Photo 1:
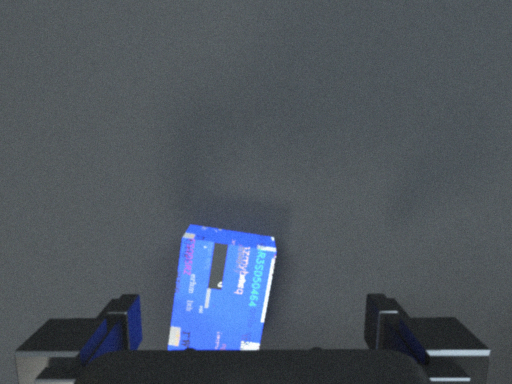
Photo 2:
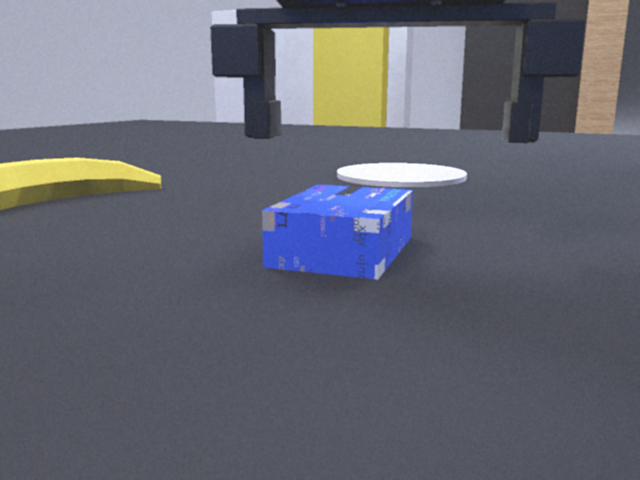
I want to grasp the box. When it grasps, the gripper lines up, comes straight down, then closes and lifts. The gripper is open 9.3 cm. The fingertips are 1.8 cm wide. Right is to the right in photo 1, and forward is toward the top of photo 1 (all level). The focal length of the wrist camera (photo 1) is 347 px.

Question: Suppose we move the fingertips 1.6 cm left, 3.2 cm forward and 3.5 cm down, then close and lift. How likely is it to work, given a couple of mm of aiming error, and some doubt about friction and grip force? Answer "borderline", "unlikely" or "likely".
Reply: borderline

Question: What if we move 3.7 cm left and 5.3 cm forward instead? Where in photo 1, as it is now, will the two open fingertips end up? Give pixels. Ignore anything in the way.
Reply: (36, 191) and (276, 191)

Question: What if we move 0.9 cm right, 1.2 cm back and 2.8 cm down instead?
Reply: (177, 308) and (362, 308)

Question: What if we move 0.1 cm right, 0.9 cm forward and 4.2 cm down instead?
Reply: (167, 259) and (343, 259)
